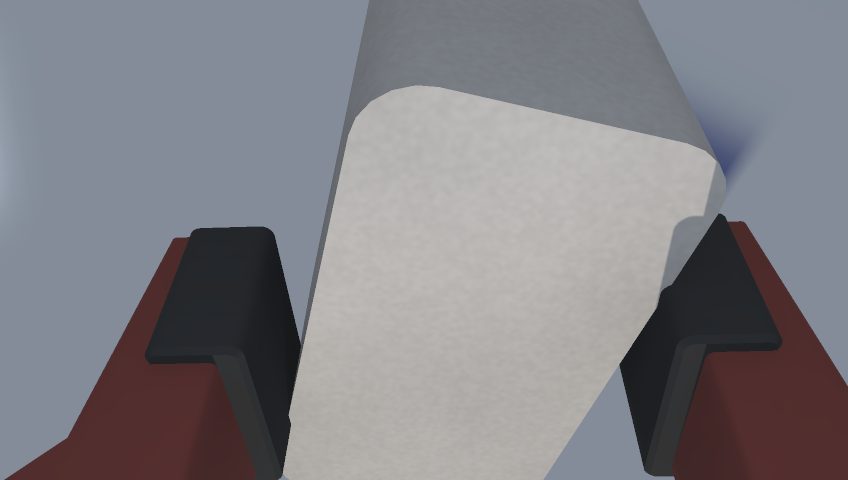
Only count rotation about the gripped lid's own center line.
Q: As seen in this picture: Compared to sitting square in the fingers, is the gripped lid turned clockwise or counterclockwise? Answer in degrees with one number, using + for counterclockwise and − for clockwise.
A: -17
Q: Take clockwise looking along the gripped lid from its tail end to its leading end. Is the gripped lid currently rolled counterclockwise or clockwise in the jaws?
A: clockwise
